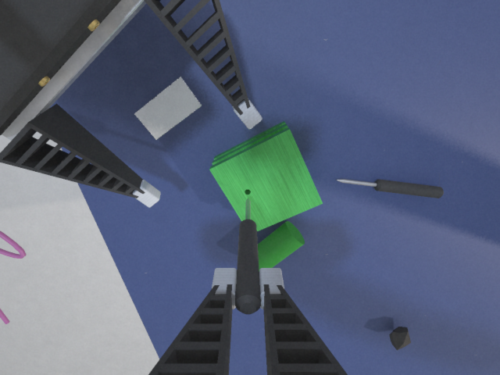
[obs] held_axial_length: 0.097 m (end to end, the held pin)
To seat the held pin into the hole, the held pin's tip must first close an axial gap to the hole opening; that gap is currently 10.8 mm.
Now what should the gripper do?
It's lined up and straight, so push it straight in.
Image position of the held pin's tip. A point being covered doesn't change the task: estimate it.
(248, 198)
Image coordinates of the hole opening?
(247, 192)
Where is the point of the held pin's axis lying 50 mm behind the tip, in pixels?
(248, 238)
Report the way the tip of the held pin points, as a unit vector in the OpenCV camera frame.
[0.00, -0.42, 0.91]
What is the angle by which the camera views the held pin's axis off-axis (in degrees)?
27°
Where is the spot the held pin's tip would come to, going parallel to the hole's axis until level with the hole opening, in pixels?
(248, 192)
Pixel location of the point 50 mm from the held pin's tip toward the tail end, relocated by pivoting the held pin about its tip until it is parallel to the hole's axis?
(247, 239)
